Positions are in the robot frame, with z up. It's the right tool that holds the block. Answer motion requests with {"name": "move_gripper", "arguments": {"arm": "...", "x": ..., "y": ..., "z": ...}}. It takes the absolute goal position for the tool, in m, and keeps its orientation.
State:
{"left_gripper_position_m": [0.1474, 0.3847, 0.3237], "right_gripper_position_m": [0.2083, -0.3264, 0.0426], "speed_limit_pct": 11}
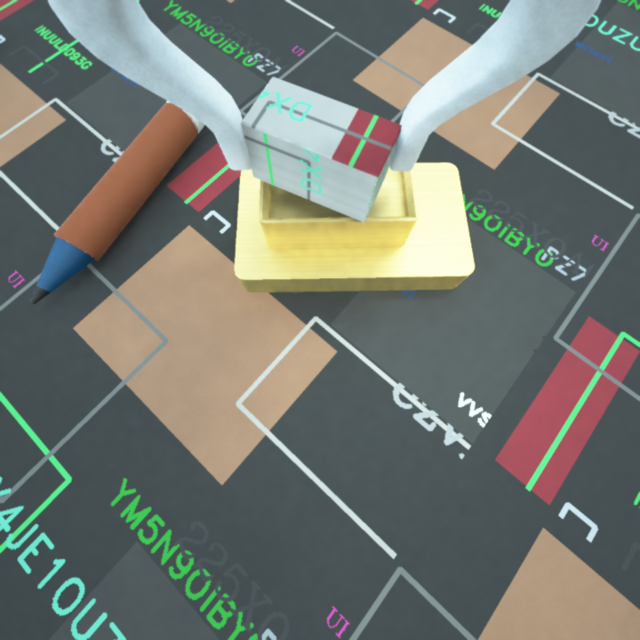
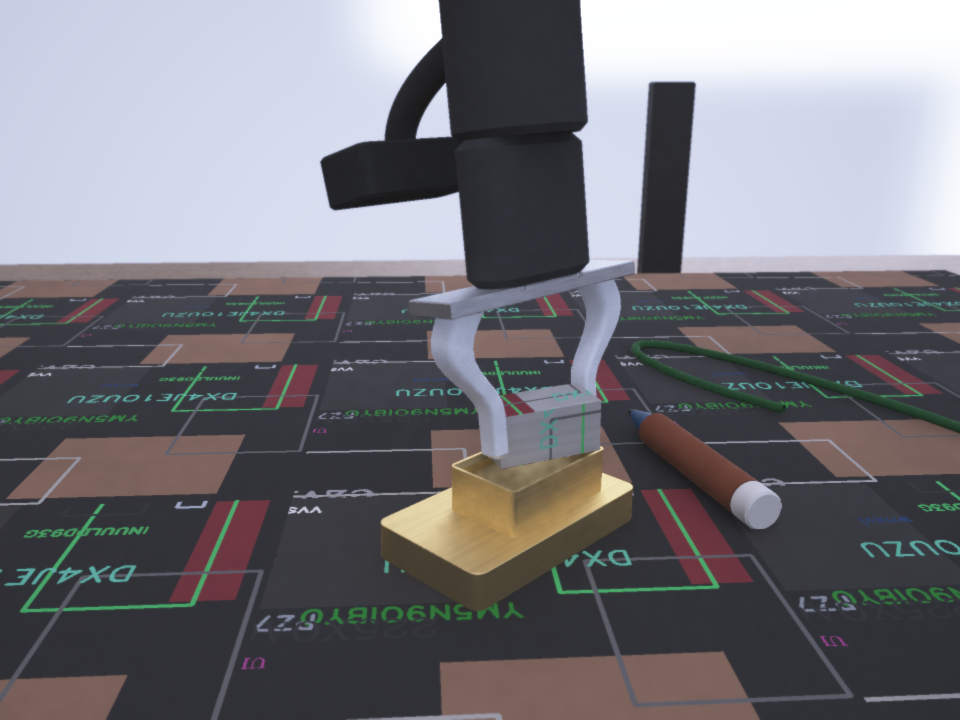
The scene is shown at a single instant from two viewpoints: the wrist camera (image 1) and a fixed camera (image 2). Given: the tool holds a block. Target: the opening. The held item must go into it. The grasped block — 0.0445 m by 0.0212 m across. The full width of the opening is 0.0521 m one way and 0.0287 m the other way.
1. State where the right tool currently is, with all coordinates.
[0.2083, -0.3264, 0.0426]

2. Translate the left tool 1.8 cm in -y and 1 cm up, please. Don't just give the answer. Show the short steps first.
Now at [0.1474, 0.3847, 0.3237]
Move by [0.0000, -0.0180, 0.0100]
x: 0.1474 + 0.0000 = 0.1474
y: 0.3847 - 0.0180 = 0.3667
z: 0.3237 + 0.0100 = 0.3337
Answer: {"name": "move_gripper", "arguments": {"arm": "left", "x": 0.1474, "y": 0.3667, "z": 0.3337}}

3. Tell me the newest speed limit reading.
11%
